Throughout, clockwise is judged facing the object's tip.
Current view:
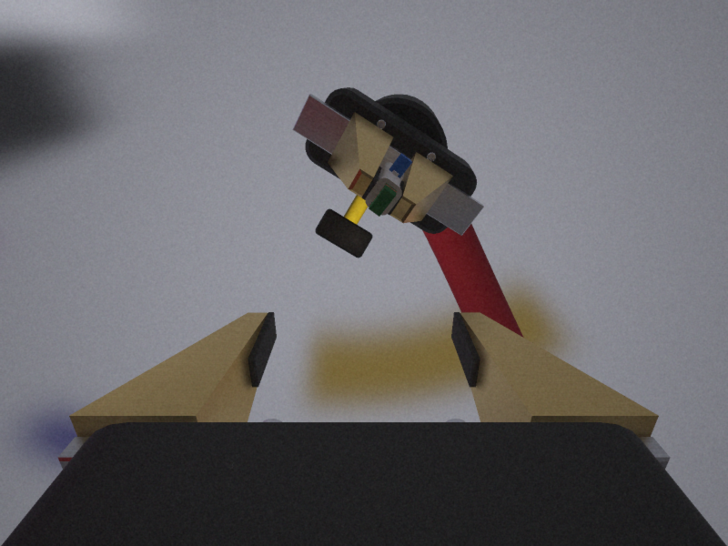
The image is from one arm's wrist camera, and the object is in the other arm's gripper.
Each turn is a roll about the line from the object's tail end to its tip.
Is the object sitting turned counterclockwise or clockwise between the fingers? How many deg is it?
clockwise, 5°
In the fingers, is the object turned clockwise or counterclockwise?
clockwise
